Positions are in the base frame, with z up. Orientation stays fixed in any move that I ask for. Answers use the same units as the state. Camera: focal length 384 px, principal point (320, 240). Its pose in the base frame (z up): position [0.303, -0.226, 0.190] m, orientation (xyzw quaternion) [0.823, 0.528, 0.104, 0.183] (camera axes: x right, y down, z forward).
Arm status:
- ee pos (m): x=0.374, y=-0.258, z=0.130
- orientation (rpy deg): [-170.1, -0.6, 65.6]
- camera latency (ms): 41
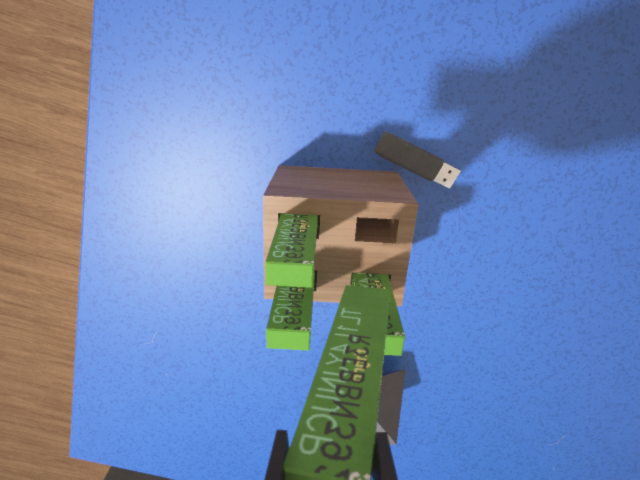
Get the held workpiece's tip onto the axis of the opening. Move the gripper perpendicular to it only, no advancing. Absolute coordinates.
x=0.365, y=-0.246, z=0.130

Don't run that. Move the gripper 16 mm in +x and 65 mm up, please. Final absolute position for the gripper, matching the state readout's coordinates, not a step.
x=0.390, y=-0.258, z=0.195
